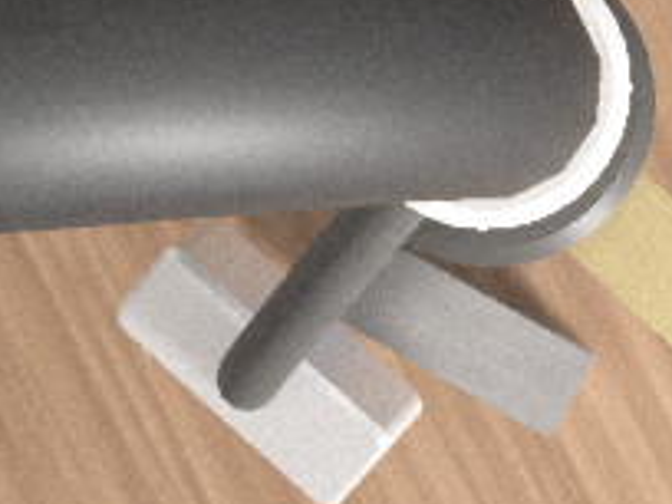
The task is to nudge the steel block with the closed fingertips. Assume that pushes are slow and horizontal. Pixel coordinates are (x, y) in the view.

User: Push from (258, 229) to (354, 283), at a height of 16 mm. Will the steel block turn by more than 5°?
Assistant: No.
